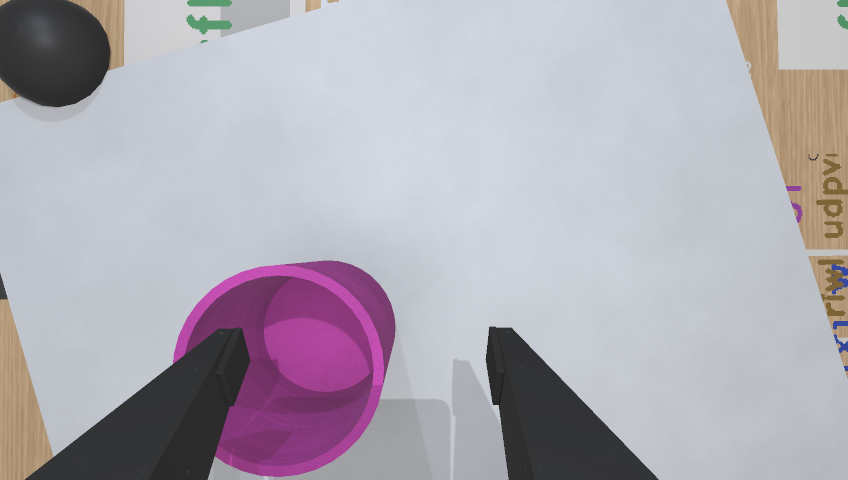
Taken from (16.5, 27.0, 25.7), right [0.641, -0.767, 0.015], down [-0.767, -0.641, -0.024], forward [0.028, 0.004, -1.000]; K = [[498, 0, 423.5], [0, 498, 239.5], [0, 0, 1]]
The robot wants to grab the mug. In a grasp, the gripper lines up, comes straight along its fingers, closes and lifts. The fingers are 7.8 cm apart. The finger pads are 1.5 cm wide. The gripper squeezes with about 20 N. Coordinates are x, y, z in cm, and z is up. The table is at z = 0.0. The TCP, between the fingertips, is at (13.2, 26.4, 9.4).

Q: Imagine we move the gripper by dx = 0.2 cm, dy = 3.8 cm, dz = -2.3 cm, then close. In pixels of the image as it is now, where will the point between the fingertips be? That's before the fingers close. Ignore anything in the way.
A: (298, 261)

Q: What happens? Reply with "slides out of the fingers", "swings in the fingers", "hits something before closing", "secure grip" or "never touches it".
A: secure grip

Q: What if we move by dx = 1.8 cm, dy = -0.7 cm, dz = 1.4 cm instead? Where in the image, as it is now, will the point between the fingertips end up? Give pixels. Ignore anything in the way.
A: (419, 319)

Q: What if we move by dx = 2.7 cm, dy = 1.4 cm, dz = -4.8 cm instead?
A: (394, 250)

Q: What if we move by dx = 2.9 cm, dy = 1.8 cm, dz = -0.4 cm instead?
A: (384, 239)
